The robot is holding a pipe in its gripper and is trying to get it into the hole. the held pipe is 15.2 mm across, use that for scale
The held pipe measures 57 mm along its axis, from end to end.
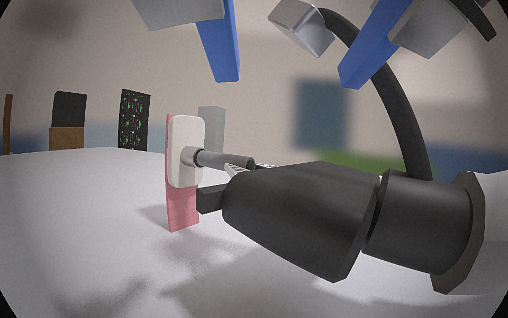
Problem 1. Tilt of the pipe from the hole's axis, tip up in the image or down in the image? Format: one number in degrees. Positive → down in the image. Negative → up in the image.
0
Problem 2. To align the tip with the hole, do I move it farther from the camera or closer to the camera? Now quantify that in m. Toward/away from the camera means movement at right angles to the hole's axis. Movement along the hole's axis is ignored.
closer, 0.001 m
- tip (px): (202,158)
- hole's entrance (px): (201,158)
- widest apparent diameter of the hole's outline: 19 px
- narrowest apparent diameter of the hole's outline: 14 px
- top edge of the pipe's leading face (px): (204,150)
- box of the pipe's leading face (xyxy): [196, 150, 208, 165]
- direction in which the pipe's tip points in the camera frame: [-0.82, -0.10, 0.56]
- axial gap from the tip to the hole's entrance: 0.001 m
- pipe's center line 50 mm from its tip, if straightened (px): (242,165)
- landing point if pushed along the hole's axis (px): (201,157)
